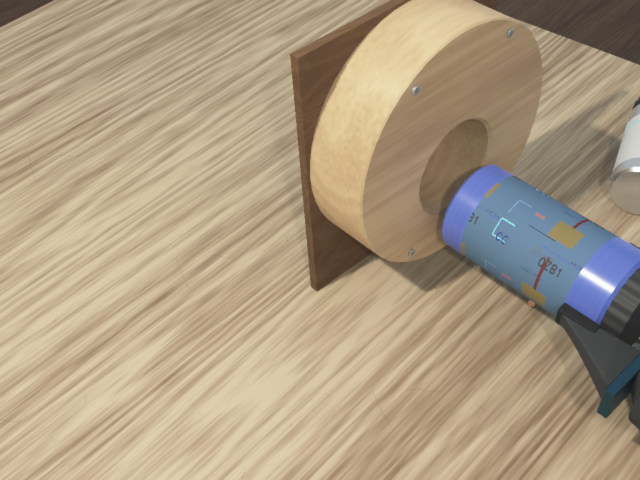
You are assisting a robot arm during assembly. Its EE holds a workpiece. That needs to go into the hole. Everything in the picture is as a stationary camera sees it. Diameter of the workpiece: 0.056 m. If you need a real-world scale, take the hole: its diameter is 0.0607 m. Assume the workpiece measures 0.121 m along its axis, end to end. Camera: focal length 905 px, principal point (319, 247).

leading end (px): (470, 204)
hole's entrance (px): (456, 167)
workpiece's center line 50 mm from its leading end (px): (538, 246)
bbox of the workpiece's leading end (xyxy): [442, 166, 497, 241]
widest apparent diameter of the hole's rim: 103 px
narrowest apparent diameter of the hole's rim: 50 px
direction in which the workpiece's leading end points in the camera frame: [-0.70, -0.51, 0.50]
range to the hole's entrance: 54.6 cm
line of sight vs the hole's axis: 61 degrees
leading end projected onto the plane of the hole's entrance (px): (455, 194)
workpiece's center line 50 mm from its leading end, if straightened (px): (536, 245)

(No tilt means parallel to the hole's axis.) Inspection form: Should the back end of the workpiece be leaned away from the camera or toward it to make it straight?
The back end should be leaned 3° toward the camera.

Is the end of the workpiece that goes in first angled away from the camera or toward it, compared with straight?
toward

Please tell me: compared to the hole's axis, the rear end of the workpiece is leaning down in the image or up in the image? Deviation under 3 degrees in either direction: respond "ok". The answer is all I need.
ok

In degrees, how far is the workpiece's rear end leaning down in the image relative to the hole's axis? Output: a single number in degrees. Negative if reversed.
0

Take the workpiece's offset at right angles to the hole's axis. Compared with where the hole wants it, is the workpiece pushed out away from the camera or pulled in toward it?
Pushed out

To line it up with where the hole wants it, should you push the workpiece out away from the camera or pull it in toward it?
Pull in
